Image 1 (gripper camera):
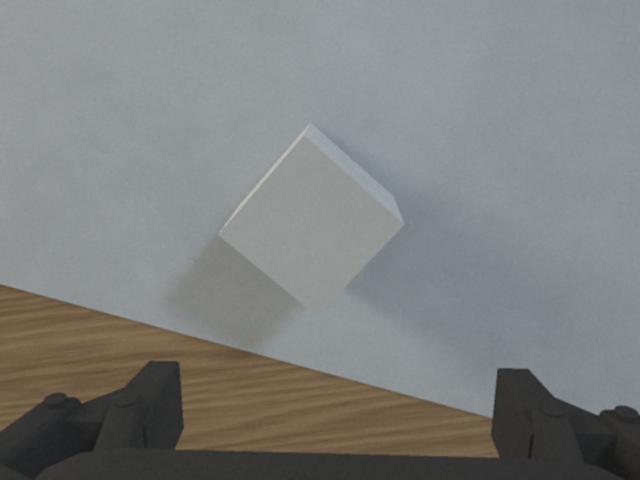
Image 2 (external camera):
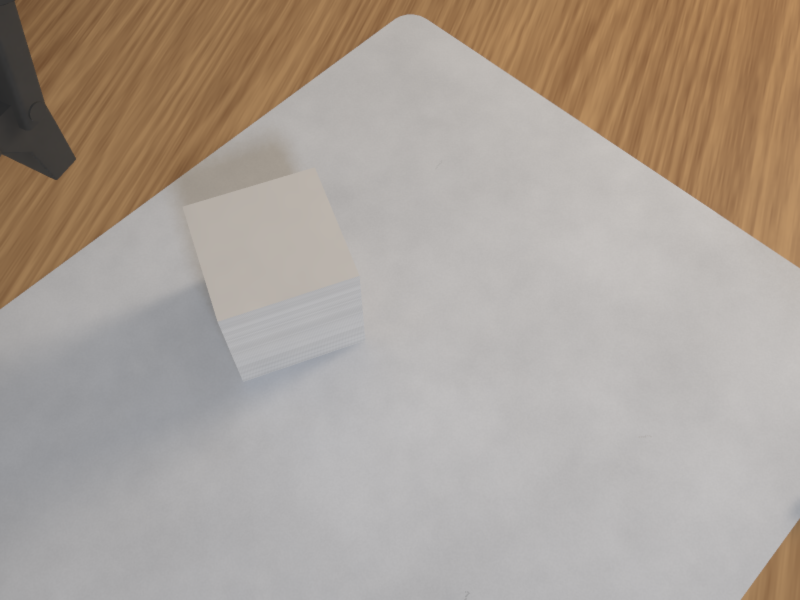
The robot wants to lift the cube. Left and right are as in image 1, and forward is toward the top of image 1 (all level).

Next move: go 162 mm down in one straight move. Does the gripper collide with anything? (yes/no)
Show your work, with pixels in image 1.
Path of the gripper's tip: (336, 399) to (338, 229)
Height above the table: 155 mm to -7 mm
After 101 mm, a finger hits the cube at (243, 256).
Answer: yes
